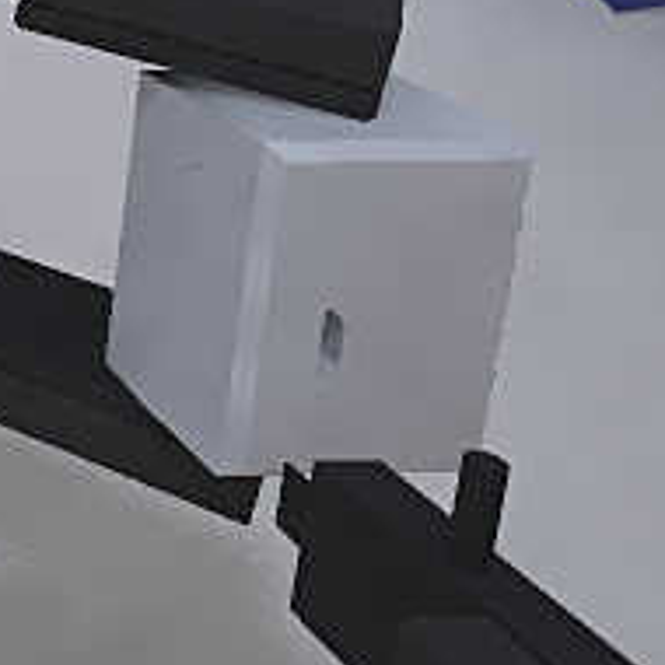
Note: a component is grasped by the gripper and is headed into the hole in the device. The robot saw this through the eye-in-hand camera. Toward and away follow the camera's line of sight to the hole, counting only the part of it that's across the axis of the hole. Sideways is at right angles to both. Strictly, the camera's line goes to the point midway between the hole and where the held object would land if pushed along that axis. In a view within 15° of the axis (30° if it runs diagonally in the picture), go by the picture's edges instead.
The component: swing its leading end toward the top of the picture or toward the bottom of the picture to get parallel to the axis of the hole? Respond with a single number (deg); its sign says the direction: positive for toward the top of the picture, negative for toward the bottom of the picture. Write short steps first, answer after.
Leading end at (287, 492)
10 mm back along its center line: (394, 589)
If it were straight, that would be at (394, 590)
The difference has a component of 0.9 px toward the top of the picture
At about 16.47 px/mm, that's 0.9 / 16.47 = 0.1 mm
Its back end leans asin(0.1 / 10) = 1° that way, so its leading end points toward the bottom of the picture
=> 1
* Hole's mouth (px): (331, 344)
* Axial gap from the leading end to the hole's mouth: 3.0 mm
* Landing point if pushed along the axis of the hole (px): (259, 466)
